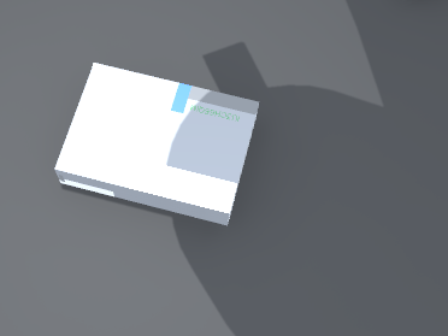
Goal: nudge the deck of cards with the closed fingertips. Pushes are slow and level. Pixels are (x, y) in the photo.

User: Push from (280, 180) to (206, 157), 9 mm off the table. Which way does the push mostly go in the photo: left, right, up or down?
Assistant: left

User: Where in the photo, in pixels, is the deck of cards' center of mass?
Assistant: (159, 142)

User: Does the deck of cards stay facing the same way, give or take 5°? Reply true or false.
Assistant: true
